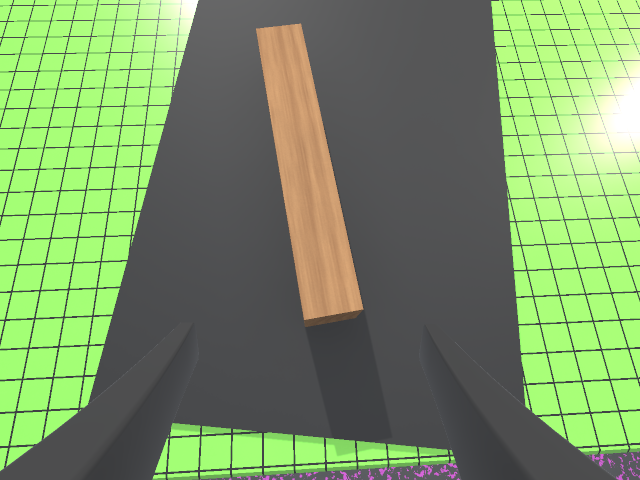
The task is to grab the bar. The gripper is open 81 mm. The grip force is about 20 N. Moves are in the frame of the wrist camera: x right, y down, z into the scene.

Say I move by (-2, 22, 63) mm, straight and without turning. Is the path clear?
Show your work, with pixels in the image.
Path of the gripper's tip: (309, 340) to (309, 349)
Height above the table: 65 mm to -2 mm
After 61 mm, a finger hits the table at (223, 362).
Answer: No.
